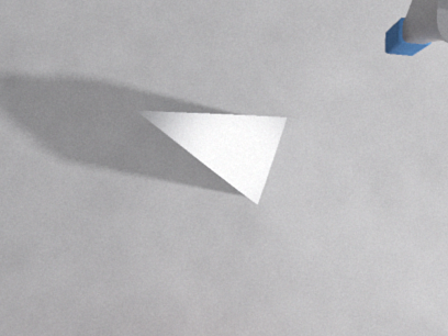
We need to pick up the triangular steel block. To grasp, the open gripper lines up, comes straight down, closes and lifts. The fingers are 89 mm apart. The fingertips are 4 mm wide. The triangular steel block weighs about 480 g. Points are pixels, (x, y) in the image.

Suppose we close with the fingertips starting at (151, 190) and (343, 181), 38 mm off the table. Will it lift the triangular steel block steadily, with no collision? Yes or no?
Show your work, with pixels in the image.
Way in: clear.
The fingers overlap it by 7 mm from their tips.
They meet a corner or a slope.
That's too steep for friction to hold.
Answer: No
